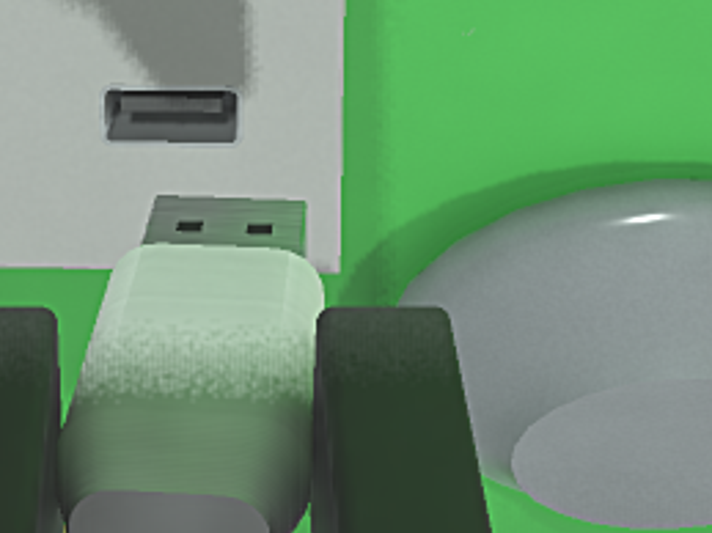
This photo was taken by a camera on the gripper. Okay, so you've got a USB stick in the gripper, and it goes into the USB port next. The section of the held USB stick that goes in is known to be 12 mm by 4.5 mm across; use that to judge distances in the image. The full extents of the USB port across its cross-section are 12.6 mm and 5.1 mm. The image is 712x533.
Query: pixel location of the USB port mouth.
[171, 116]

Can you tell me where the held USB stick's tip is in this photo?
[230, 222]

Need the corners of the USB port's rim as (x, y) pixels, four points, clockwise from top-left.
[104, 89], [237, 91], [237, 142], [105, 141]

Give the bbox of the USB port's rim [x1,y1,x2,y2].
[104, 89, 237, 142]

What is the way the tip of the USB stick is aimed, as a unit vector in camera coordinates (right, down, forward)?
[0.11, -0.29, 0.95]

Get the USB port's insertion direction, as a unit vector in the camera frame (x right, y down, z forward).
[0.05, -0.21, 0.98]

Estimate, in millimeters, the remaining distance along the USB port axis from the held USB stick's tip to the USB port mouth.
30.3 mm

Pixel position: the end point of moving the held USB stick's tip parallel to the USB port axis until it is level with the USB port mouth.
[238, 107]

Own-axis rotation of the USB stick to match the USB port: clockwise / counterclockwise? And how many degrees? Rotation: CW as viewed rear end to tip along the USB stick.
0 degrees

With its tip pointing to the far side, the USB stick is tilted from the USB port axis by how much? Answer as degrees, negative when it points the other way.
-5

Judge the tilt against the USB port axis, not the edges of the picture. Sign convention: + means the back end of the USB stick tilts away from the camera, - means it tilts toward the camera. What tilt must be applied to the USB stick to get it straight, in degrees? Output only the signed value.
-5

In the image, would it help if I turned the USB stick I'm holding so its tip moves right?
No

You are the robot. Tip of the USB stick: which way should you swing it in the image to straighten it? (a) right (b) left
b

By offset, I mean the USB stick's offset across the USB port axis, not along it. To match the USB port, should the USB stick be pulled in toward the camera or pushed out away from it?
Pushed out

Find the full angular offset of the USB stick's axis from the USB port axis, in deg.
6

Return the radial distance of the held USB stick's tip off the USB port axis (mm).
6.5
